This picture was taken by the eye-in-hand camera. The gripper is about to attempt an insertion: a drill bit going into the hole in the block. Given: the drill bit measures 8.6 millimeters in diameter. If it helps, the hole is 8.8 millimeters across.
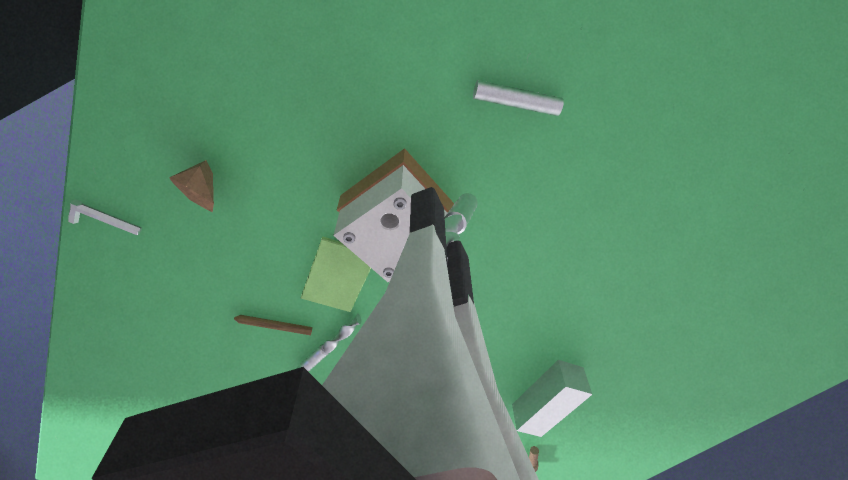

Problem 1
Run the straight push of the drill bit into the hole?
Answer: No. Swing the drill bit's tail end 13° right and 21° farther from the camera, pivoting on its leading end. Shift the drill bit 35.5 mm left and 18.5 mm farther from the camera. Then slide it straight in.
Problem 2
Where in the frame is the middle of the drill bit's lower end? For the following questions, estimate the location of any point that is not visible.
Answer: (467, 202)
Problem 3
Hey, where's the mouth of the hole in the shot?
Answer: (389, 221)
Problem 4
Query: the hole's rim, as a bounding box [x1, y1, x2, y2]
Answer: [380, 214, 398, 229]
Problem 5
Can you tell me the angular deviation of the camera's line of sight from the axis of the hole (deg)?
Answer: 36°
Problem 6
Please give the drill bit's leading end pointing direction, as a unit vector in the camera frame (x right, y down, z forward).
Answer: [0.23, -0.30, 0.93]
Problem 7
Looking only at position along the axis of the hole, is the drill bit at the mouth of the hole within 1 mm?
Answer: No
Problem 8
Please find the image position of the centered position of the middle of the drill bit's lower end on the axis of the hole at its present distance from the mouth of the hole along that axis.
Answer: (388, 236)
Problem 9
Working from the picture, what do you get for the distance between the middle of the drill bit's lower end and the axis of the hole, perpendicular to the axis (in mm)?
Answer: 40.0 mm
